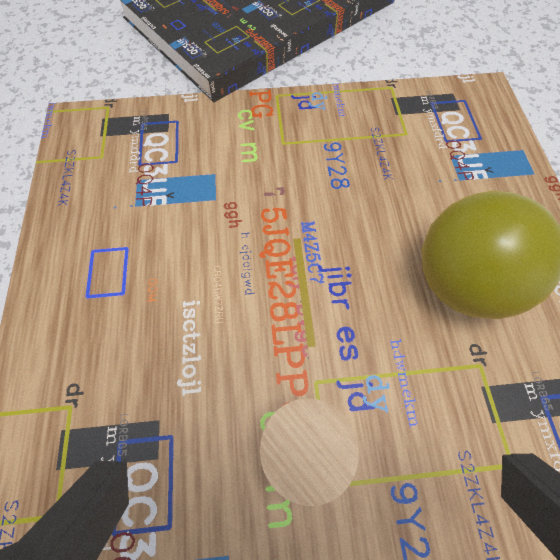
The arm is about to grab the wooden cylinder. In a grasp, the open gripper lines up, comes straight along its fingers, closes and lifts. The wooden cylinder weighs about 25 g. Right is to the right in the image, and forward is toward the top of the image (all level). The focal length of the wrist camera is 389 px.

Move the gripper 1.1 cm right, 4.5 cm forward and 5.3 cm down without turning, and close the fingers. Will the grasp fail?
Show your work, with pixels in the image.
Open fingertips: (209, 367) and (441, 363)
Their height above the table: 3.1 cm
Way in: clear.
Between the pads: nothing. They close 0.6 cm to the side of it.
Answer: Yes.

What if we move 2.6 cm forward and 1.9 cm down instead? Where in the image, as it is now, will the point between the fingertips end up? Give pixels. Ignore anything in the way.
(308, 395)

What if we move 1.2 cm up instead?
(319, 480)
